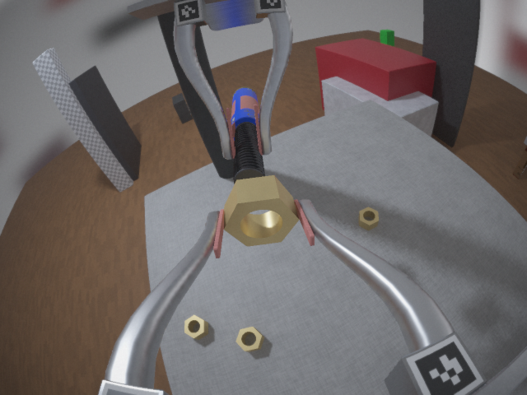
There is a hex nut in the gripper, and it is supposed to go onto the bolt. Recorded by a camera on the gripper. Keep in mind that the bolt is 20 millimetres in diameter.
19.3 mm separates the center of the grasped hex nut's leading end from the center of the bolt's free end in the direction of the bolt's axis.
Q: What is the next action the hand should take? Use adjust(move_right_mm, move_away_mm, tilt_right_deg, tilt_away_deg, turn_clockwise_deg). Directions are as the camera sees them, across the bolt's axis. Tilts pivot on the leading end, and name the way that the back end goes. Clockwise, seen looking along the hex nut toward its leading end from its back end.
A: adjust(-4.0, 2.1, -1, 1, 0)
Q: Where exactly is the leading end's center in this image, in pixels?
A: (258, 201)
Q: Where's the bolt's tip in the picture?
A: (249, 181)
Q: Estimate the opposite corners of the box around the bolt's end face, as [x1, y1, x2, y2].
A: [234, 169, 264, 193]
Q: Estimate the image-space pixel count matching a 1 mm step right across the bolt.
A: 1.7
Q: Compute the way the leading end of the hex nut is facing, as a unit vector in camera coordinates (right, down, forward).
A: [-0.10, -0.67, 0.74]
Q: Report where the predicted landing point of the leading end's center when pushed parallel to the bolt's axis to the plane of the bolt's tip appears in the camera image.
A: (256, 178)
